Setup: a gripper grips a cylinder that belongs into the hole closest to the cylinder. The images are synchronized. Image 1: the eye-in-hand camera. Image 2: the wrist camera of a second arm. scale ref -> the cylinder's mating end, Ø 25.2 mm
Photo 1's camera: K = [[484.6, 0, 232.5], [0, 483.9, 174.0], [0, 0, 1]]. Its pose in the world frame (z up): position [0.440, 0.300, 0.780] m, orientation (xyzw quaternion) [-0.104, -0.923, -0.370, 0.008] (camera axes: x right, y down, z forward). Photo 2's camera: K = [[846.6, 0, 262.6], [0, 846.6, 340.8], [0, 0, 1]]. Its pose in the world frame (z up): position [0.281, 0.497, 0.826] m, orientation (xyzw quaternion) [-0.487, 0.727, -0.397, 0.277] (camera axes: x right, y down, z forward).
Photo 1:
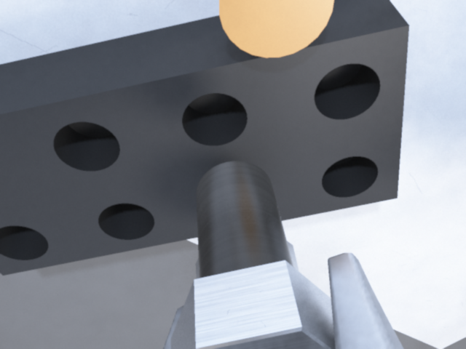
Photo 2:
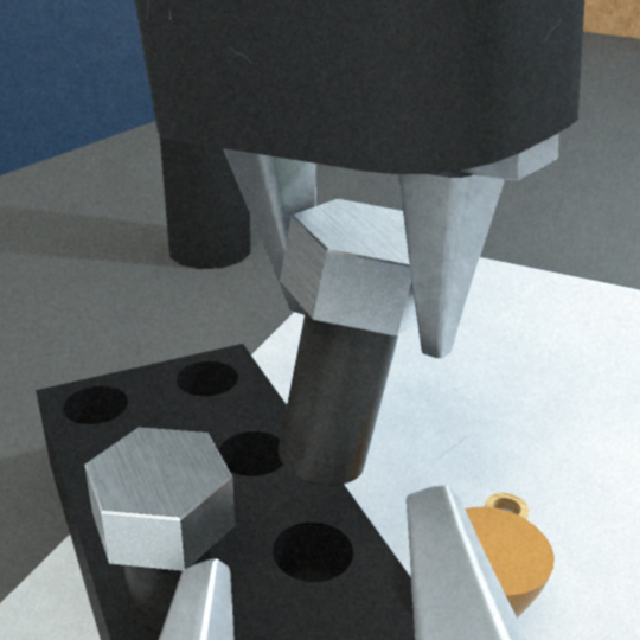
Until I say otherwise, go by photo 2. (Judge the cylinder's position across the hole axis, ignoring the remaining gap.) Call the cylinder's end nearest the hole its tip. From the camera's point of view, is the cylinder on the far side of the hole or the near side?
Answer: The near side
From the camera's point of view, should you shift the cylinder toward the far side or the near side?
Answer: The far side
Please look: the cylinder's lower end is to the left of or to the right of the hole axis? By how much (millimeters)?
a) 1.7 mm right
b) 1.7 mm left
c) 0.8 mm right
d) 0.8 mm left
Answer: a
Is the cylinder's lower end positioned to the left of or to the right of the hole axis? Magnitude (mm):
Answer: right, 1.7 mm
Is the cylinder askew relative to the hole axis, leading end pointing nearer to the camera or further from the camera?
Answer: nearer
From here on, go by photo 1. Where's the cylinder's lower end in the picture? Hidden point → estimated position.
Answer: (234, 191)
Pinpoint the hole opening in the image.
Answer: (214, 120)
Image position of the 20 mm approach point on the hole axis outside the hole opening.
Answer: (218, 153)
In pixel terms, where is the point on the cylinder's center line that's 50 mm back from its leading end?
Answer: (252, 309)
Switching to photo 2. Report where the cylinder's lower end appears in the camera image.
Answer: (320, 460)
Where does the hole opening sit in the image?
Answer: (312, 550)
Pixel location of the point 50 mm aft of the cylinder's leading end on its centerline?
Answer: (355, 307)
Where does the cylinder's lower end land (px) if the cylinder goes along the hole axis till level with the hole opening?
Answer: (318, 559)
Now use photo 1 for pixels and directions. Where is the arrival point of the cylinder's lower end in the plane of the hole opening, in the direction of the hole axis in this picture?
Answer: (224, 118)
